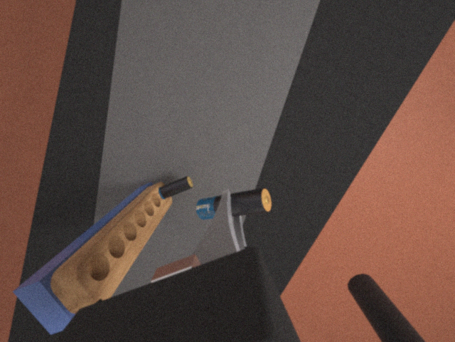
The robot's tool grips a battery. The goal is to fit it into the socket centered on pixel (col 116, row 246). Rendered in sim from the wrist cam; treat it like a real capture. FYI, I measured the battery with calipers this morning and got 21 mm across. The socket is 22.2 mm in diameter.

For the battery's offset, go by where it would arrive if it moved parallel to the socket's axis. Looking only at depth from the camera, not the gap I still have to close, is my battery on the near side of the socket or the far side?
It's on the far side.
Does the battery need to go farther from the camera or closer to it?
Closer to the camera, by 11 mm.
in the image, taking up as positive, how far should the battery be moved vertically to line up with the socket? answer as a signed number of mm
-4 mm
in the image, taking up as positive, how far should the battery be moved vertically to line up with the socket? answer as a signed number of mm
-4 mm
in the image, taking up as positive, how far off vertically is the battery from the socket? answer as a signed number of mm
+4 mm
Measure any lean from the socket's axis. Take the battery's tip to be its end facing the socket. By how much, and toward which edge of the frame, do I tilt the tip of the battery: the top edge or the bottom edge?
10° toward the bottom edge
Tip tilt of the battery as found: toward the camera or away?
As found, the tip is tilted 23° away from the camera.
